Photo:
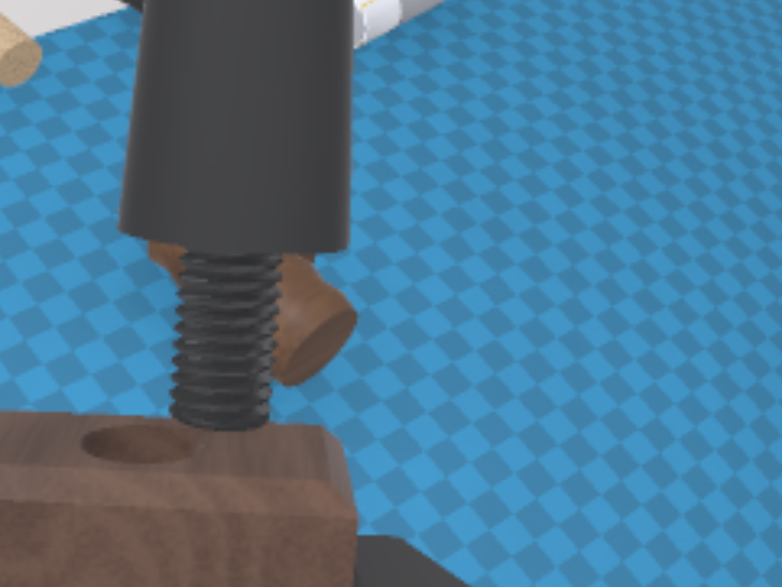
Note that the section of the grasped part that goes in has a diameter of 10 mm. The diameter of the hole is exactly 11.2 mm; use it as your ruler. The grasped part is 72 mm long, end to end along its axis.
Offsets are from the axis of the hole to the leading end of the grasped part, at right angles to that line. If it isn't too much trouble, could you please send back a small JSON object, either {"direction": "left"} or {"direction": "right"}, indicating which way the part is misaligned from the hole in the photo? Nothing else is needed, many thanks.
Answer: {"direction": "right"}

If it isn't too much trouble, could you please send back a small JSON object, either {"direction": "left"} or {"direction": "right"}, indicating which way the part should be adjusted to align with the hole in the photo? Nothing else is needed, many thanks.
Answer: {"direction": "left"}

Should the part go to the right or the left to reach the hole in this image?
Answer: The left

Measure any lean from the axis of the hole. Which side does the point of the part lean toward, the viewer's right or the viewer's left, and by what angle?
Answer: The viewer's left, 2°

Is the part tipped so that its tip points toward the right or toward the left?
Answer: Its tip points toward the left.

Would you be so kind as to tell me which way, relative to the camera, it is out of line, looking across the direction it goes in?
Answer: Away from the camera
